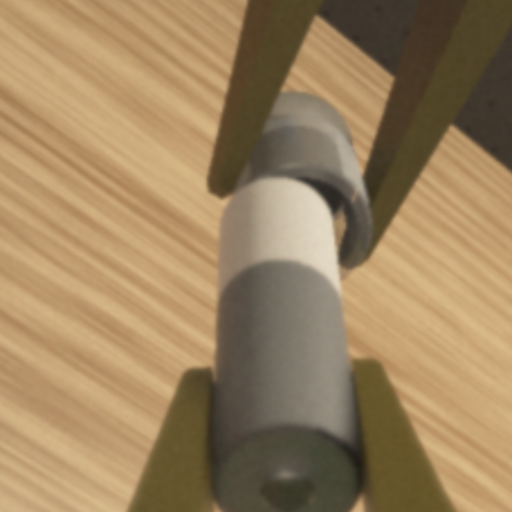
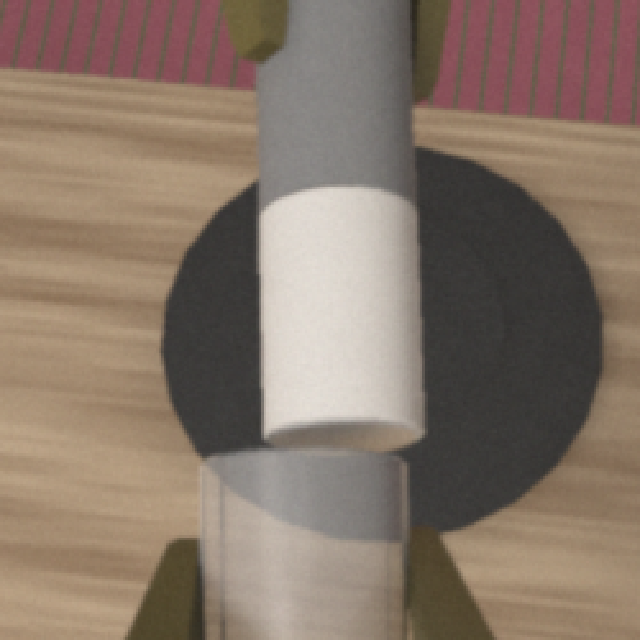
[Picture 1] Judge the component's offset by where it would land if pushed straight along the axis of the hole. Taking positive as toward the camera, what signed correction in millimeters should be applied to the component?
-2 mm
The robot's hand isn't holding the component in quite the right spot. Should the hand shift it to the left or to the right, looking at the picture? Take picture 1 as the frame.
It should shift it to the right.
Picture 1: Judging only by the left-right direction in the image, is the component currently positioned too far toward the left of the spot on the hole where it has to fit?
Yes
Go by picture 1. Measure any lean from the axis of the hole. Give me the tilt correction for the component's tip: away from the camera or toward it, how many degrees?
Away from the camera, 3°
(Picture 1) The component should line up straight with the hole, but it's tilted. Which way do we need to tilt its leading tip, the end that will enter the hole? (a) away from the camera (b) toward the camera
a
